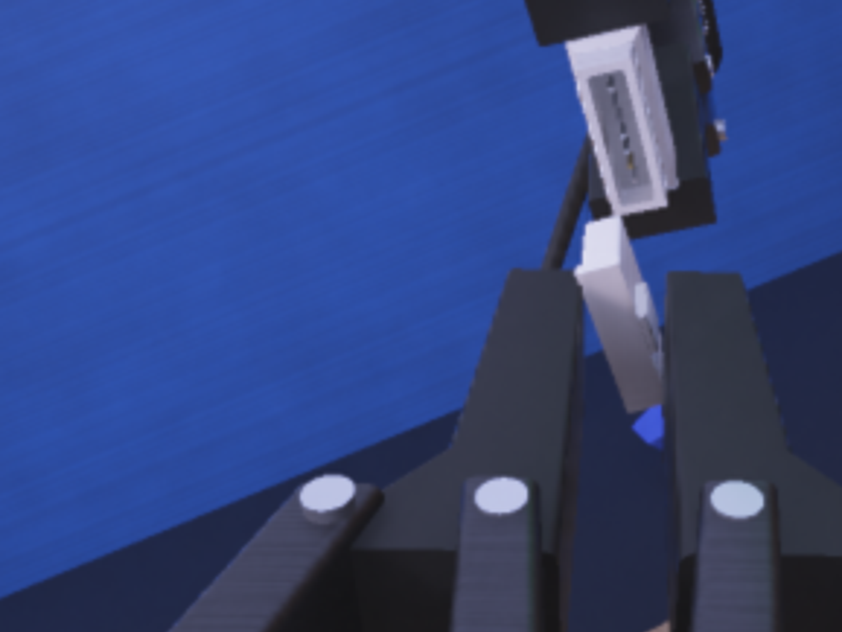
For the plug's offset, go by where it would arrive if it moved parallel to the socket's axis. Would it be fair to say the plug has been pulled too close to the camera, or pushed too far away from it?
pushed

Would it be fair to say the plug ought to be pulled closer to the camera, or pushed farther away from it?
pulled

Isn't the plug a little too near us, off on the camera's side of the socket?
No

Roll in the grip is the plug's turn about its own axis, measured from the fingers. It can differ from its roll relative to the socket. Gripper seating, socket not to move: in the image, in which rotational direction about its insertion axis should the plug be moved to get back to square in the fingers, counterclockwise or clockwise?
Clockwise

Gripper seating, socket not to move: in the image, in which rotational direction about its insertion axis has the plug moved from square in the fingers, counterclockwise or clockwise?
Counterclockwise

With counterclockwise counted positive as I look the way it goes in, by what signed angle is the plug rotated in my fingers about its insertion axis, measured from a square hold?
18°

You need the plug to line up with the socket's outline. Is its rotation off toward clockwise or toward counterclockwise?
It's off toward counterclockwise.

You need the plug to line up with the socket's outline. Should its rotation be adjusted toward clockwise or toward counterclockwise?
It should be adjusted toward clockwise.

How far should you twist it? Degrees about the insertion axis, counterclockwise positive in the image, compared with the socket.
-4

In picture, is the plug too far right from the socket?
Yes
